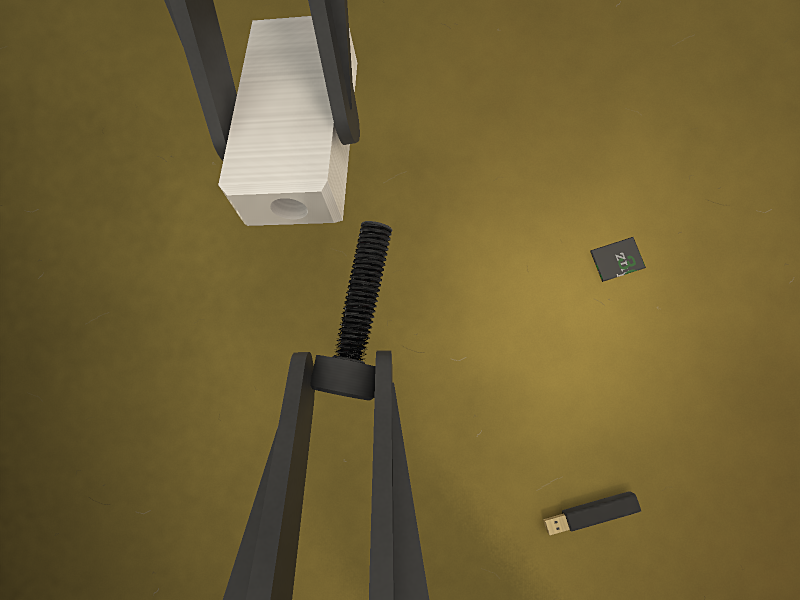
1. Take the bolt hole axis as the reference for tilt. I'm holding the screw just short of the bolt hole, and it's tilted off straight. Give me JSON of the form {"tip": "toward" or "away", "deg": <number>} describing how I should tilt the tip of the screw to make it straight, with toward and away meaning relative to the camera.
{"tip": "away", "deg": 17}
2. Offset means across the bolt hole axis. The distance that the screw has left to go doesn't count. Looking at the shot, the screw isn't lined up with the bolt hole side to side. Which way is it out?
Right
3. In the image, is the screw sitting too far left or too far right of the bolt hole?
Right
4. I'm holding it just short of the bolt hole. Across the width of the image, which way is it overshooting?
To the right.
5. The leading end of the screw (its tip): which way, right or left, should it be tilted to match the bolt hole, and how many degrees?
Left, 7°
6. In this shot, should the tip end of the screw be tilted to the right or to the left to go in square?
It should be tilted to the left.
